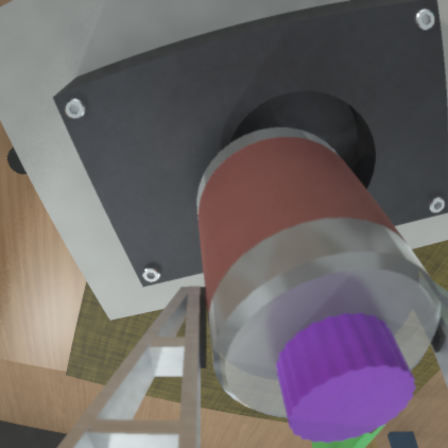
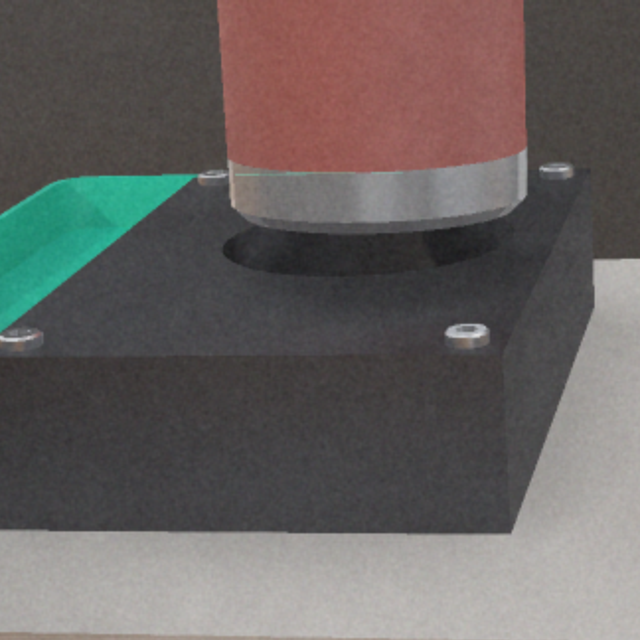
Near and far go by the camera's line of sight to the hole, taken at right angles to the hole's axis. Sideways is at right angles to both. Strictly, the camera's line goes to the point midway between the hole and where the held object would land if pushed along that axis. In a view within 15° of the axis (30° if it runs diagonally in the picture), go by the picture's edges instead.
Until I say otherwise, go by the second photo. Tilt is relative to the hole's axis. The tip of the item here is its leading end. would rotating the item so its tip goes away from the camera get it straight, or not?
yes
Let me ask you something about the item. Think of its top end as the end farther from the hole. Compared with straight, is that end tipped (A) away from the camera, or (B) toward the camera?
A
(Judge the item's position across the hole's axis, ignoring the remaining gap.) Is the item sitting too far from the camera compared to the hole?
No
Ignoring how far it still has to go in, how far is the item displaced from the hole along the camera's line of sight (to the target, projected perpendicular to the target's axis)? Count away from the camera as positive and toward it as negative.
-12.0 mm
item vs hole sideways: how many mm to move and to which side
2.1 mm, left
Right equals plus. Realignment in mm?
-2.1 mm
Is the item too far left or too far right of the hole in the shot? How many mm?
Right, 2.1 mm
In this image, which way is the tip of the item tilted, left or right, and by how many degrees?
Left, 1.7 degrees
